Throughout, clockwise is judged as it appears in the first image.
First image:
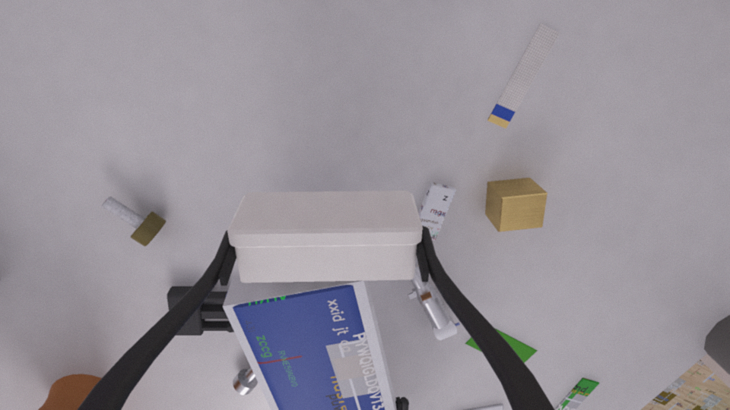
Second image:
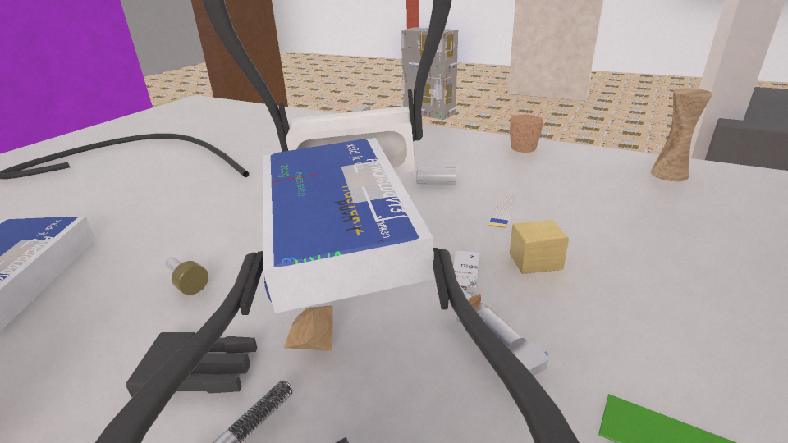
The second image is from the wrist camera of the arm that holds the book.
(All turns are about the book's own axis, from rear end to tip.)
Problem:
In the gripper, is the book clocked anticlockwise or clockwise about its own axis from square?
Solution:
Clockwise
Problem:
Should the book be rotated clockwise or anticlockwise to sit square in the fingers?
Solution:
Anticlockwise
